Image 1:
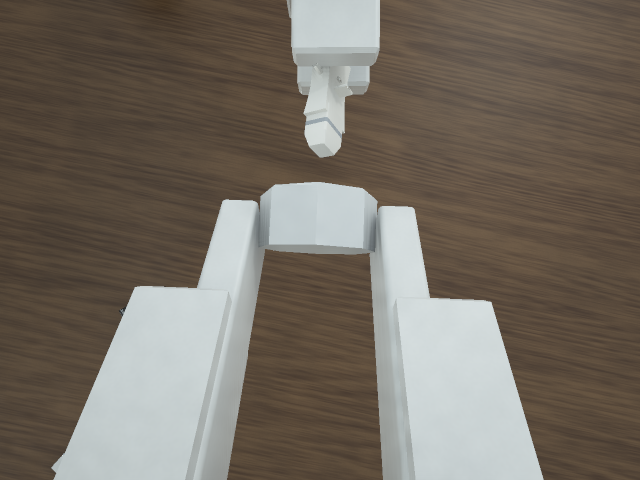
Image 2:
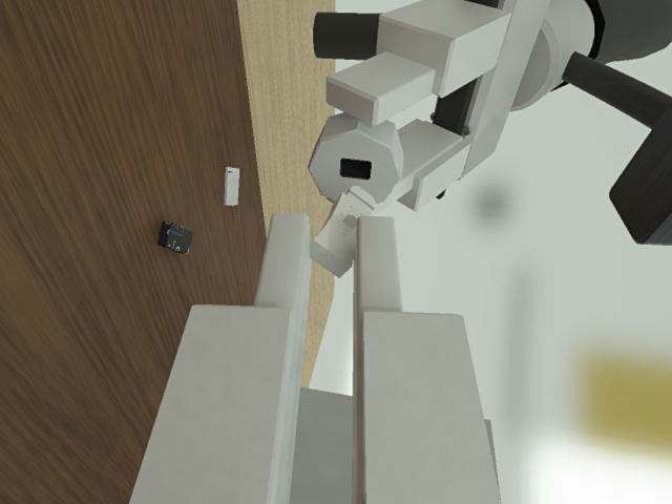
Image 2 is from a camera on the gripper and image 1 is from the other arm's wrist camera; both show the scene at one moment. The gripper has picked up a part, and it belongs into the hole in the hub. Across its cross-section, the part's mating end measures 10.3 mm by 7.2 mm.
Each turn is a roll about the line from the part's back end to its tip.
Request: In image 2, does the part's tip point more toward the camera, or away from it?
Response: away
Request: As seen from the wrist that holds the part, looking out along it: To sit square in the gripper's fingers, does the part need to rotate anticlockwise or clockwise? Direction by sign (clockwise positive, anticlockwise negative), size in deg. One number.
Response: -30
